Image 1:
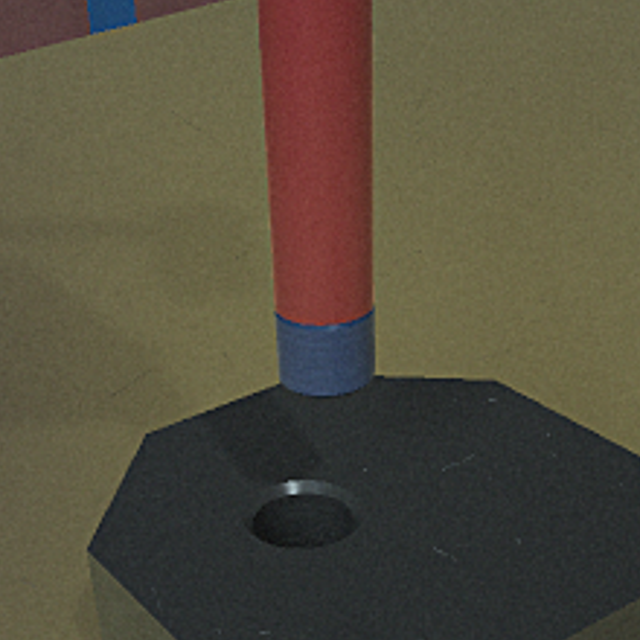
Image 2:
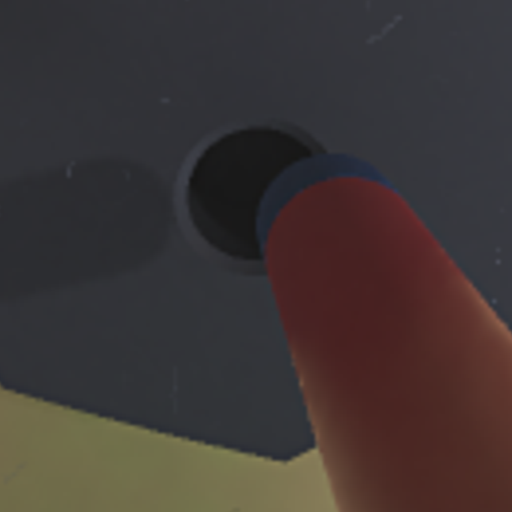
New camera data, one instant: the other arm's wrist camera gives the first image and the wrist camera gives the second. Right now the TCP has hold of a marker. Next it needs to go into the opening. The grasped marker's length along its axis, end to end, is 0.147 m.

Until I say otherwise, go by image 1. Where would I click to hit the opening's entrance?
(302, 513)

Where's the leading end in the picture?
(326, 377)

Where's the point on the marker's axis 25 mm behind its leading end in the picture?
(322, 247)

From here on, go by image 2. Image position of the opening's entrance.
(257, 197)

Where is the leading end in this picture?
(327, 220)

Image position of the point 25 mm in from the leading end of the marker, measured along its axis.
(357, 278)

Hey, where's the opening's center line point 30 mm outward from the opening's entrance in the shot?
(275, 252)

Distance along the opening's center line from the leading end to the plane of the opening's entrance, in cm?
3.37 cm

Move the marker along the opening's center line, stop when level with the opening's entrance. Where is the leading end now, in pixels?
(298, 164)

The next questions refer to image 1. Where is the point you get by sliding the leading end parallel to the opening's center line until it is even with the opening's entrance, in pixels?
(331, 527)

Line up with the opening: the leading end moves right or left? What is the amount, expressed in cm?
left, 0.56 cm

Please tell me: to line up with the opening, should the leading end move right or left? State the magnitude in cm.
left, 0.56 cm

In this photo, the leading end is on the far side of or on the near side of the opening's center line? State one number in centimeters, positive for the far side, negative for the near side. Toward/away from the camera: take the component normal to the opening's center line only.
-0.54

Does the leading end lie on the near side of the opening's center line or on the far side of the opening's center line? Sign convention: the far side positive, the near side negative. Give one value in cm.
-0.54
